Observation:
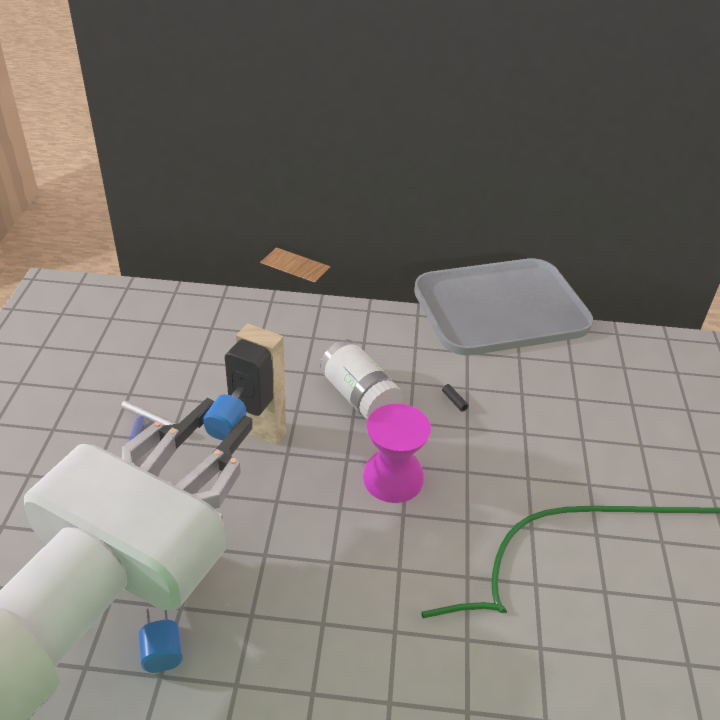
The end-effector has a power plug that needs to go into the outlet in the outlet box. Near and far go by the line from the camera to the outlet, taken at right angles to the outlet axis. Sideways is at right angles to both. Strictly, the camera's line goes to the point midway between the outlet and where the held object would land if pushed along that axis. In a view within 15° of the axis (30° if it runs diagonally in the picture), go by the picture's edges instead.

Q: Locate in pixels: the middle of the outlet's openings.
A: (243, 384)

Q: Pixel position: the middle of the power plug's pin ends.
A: (241, 392)

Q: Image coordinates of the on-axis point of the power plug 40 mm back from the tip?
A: (219, 425)

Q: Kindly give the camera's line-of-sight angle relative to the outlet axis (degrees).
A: 54°

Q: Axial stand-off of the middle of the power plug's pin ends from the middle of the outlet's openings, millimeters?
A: 7 mm

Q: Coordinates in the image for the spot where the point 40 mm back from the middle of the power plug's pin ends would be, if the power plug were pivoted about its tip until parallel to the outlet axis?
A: (215, 423)

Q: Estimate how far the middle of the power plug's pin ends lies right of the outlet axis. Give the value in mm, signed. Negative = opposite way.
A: +4

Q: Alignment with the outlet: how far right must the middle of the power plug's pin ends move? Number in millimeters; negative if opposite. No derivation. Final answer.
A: -4

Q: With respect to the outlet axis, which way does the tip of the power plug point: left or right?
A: Left

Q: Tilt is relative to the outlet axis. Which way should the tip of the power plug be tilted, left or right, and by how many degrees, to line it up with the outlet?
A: Right, 6 degrees

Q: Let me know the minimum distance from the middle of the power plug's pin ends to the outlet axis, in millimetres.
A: 4 mm
